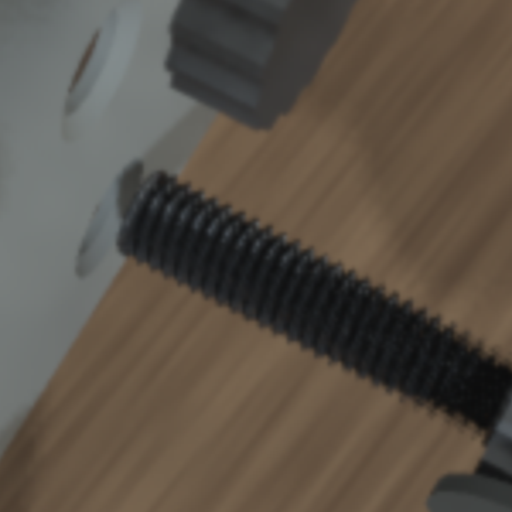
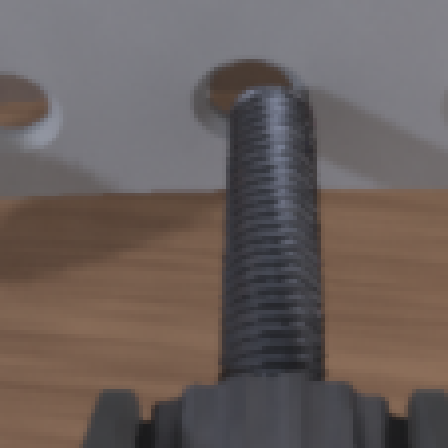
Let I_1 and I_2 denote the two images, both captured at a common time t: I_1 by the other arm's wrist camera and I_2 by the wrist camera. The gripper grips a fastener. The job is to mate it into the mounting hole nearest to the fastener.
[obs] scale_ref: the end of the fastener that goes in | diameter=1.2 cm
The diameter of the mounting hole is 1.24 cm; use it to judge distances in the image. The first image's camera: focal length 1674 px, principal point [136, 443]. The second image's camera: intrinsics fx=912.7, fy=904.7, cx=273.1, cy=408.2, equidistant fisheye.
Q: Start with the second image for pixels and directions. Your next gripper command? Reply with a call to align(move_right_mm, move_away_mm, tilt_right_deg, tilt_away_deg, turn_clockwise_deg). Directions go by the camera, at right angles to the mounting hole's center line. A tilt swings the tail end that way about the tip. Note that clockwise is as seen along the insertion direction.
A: align(-2.8, -0.1, 1, 2, 0)
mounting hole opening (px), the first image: [109, 219]
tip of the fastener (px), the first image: [139, 210]
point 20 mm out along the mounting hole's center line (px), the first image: [252, 293]
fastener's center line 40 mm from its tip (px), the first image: [428, 362]
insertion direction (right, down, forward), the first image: [-0.87, -0.47, 0.16]
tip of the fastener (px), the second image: [271, 115]
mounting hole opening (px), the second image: [250, 102]
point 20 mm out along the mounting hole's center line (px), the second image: [251, 209]
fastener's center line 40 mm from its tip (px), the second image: [272, 357]
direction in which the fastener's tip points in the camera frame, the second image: [0.00, -0.87, 0.49]
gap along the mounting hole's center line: 3 mm
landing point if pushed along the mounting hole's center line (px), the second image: [271, 102]
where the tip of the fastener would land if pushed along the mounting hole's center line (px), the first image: [121, 201]
